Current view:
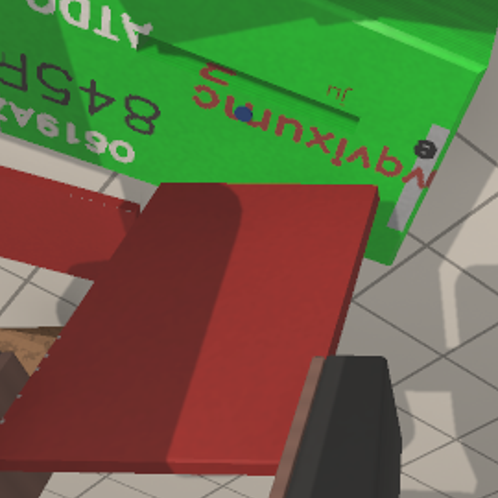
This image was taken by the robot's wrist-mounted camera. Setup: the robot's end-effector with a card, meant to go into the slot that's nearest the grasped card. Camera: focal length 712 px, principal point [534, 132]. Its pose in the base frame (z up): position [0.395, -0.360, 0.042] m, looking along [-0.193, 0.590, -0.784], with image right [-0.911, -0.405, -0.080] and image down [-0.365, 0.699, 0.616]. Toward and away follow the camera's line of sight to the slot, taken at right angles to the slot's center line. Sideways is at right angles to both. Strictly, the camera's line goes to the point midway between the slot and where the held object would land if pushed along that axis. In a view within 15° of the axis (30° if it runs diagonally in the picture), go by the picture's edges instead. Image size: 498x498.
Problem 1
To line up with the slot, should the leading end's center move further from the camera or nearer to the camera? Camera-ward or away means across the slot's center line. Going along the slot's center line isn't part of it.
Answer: nearer
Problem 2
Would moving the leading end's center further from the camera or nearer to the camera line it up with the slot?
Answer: nearer
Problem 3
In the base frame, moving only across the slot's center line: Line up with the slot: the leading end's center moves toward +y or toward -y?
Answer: -y
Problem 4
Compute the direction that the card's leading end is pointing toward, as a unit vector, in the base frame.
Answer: [0.05, 0.06, -1.00]
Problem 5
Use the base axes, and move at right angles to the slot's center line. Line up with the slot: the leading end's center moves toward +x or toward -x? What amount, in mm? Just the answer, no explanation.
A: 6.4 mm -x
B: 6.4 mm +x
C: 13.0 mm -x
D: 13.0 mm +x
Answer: B
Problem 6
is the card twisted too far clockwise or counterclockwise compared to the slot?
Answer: counterclockwise
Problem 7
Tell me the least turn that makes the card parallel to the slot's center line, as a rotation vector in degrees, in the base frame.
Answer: [-3, 3, 0]
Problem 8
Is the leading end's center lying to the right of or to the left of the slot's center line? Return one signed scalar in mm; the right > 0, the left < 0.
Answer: 7.7
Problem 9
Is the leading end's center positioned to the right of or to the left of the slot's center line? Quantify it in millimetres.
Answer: right, 7.7 mm
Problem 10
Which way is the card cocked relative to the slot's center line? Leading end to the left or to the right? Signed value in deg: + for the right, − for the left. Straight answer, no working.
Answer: -2
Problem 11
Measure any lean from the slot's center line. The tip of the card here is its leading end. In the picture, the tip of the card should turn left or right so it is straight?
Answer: right
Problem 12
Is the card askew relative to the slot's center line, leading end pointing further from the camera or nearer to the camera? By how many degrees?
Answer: further, 4°
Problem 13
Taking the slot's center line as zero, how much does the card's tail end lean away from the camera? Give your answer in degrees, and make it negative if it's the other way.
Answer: -4
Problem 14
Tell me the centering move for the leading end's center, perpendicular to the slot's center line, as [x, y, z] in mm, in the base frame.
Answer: [6.4, -7.3, 0.0]
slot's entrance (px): [250, 85]
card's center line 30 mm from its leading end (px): [151, 442]
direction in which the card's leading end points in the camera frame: [0.01, -0.59, 0.81]
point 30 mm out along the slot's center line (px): [99, 301]
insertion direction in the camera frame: [0.08, -0.62, 0.78]
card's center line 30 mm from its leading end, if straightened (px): [131, 448]
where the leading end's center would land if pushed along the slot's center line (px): [292, 151]
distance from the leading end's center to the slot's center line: 9.7 mm
